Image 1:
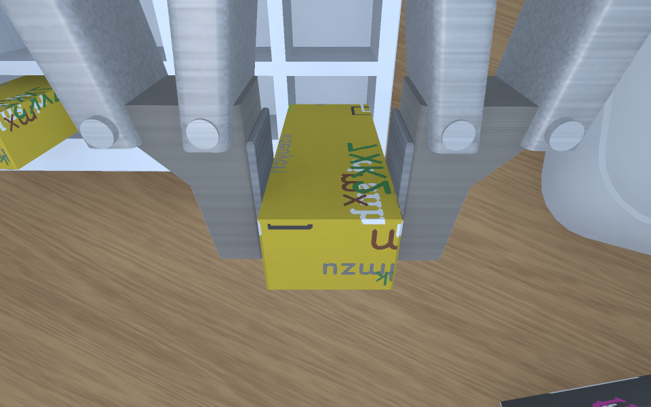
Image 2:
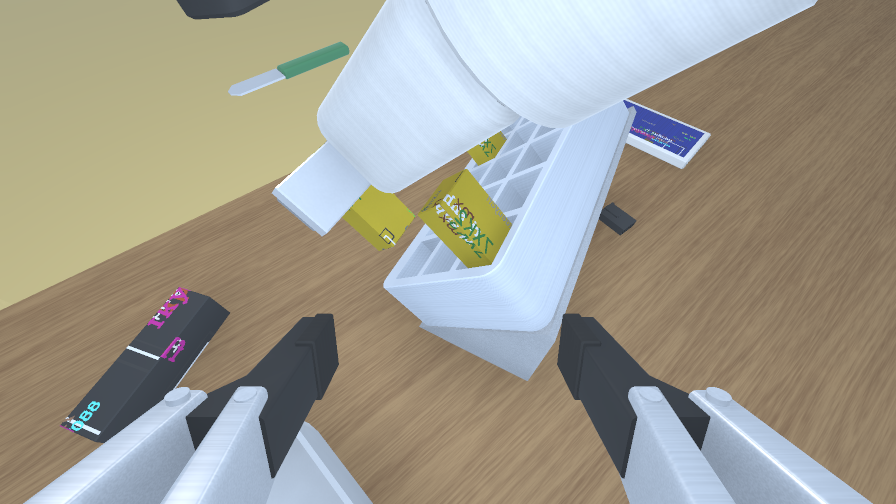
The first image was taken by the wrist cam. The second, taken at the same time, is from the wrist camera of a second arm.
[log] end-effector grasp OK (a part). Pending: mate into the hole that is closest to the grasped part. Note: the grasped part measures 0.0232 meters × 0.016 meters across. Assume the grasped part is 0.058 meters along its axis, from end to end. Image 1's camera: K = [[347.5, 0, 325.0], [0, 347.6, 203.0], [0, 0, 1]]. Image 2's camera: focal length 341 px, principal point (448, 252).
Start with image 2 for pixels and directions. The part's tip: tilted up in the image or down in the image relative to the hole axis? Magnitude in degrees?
up, 1 deg
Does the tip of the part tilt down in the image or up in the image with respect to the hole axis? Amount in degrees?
up, 1 deg
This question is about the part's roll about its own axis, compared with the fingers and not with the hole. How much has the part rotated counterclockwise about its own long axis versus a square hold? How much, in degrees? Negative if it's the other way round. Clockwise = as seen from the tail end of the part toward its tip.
0
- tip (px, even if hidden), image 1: (328, 129)
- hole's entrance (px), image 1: (331, 109)
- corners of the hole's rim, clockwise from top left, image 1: (286, 75), (376, 76), (371, 140), (290, 139)
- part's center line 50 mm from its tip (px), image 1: (329, 229)
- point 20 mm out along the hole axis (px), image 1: (331, 131)
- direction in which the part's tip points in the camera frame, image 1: [0.00, -0.56, 0.83]
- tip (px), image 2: (397, 234)
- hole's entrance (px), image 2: (419, 257)
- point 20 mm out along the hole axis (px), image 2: (395, 233)
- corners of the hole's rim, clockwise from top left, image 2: (421, 241), (443, 235), (416, 275), (395, 279)
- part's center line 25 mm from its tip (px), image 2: (364, 202)
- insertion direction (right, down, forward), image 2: [0.64, 0.66, 0.39]
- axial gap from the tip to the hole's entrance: 18.7 mm
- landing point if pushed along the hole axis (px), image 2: (420, 256)
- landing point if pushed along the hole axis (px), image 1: (328, 109)
